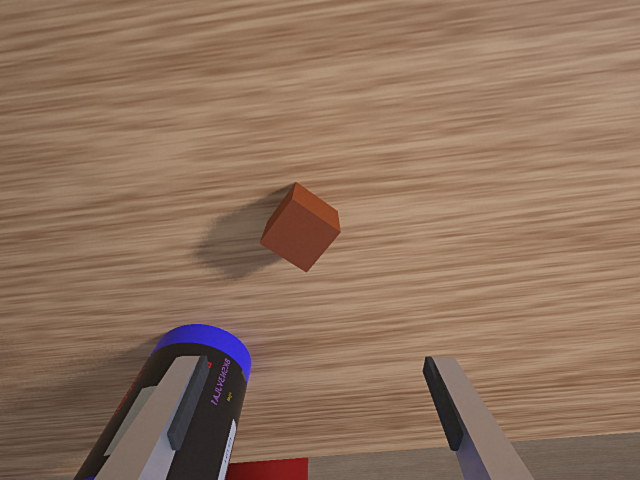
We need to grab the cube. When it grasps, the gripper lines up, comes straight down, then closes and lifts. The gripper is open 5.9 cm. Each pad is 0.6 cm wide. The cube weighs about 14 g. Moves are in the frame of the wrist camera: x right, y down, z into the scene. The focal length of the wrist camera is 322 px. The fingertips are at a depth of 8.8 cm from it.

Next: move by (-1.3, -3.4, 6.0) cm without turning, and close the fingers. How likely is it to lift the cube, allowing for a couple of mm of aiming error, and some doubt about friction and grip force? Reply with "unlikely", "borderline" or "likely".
borderline
